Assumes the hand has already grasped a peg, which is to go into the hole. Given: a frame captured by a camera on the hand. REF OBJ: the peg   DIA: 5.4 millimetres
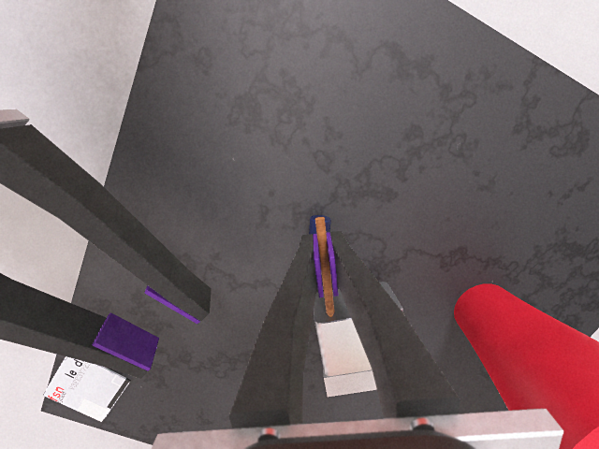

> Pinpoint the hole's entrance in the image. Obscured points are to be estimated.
[327, 311]
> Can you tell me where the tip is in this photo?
[330, 315]
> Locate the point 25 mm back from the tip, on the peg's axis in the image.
[327, 283]
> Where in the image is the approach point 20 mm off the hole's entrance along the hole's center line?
[322, 285]
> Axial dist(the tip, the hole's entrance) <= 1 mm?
yes
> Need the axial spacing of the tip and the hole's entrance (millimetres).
0.2 mm
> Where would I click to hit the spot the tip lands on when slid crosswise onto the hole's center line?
[327, 310]
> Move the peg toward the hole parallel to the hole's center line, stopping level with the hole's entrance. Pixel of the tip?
[330, 316]
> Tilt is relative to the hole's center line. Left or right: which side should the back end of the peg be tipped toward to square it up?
Left
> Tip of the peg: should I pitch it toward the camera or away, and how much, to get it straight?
Toward, 3°
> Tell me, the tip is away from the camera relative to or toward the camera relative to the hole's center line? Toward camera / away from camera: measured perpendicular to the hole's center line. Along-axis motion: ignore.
toward
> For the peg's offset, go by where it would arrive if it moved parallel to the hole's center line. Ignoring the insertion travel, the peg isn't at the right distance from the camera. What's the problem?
It's too close to the camera.
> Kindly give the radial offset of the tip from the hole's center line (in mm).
6.1 mm
